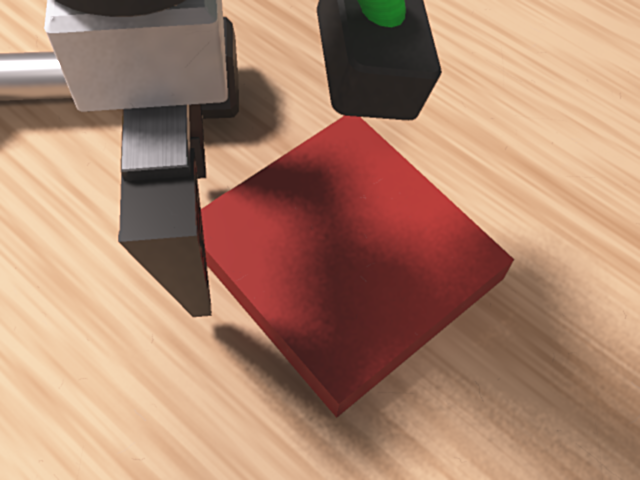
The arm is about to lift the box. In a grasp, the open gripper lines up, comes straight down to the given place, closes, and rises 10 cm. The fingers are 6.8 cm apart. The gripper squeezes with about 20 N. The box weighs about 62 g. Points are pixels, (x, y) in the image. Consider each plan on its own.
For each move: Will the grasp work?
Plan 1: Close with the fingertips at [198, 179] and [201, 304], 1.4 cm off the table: No
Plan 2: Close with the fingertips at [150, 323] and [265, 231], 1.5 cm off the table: No
